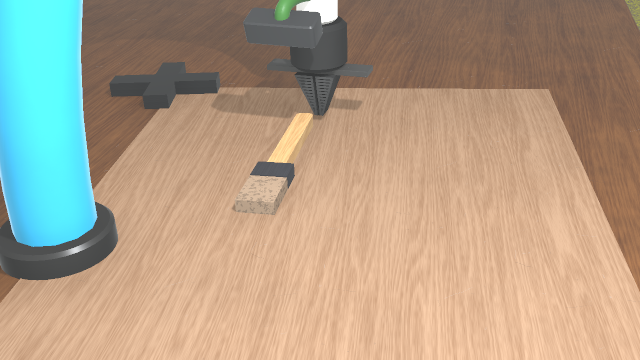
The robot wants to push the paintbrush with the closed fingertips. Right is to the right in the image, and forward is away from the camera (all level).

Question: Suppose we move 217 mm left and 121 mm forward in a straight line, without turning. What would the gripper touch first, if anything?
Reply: The cross-shaped plastic block
